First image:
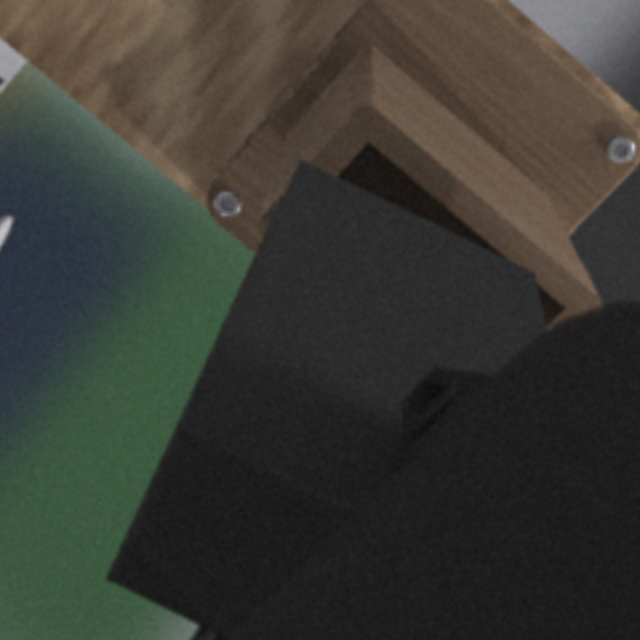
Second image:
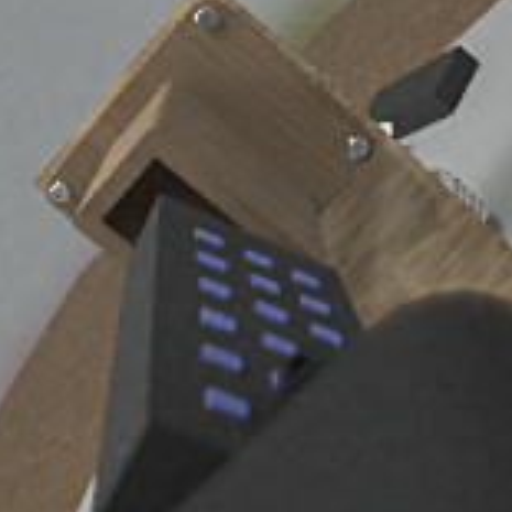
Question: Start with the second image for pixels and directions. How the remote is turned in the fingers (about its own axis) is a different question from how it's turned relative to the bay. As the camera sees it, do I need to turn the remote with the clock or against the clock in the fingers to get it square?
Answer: with
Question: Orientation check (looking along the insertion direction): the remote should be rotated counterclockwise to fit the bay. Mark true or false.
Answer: False
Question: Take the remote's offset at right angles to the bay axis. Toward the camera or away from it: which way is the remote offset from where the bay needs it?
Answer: Away
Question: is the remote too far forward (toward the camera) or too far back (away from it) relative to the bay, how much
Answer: too far back, 2.0 mm
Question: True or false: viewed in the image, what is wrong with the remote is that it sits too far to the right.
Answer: True
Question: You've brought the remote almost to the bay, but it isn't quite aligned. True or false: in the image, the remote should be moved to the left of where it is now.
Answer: True
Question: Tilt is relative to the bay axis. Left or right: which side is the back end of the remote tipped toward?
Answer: Right
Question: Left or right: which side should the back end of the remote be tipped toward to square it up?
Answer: Left
